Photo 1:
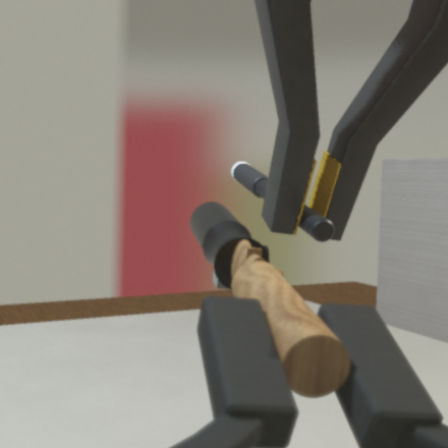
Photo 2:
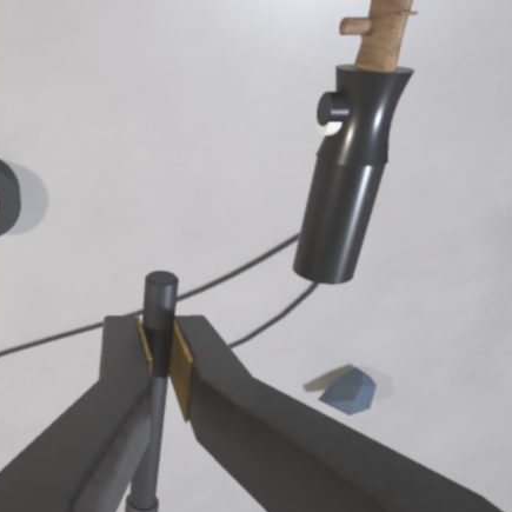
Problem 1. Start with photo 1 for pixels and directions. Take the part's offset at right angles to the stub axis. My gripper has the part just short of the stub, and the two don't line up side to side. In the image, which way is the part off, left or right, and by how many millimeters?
Left, 31.2 mm
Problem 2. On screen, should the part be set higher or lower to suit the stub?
lower
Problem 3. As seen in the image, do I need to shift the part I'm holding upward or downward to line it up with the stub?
downward
